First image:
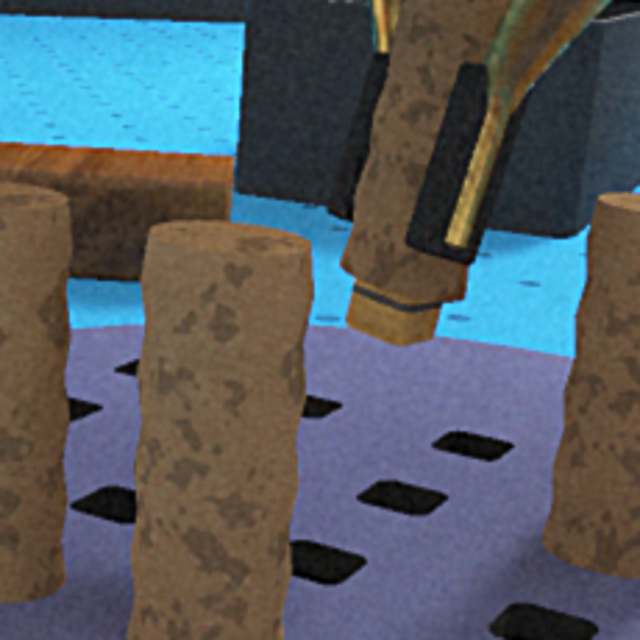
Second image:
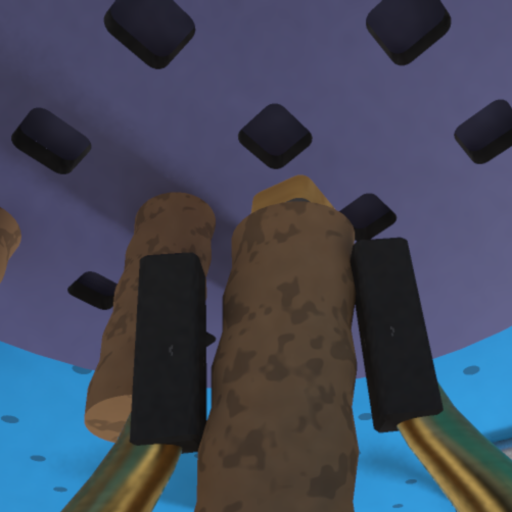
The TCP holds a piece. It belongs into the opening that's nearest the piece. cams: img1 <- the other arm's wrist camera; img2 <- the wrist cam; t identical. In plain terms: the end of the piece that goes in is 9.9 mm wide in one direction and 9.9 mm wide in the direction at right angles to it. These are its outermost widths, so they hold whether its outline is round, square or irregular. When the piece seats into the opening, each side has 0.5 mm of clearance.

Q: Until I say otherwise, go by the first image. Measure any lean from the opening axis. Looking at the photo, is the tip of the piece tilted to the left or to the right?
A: To the left.
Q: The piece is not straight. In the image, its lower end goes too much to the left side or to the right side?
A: left
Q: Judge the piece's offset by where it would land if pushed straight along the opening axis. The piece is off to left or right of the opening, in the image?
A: Left
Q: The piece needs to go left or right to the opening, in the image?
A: Right
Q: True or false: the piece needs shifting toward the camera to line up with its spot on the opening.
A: True
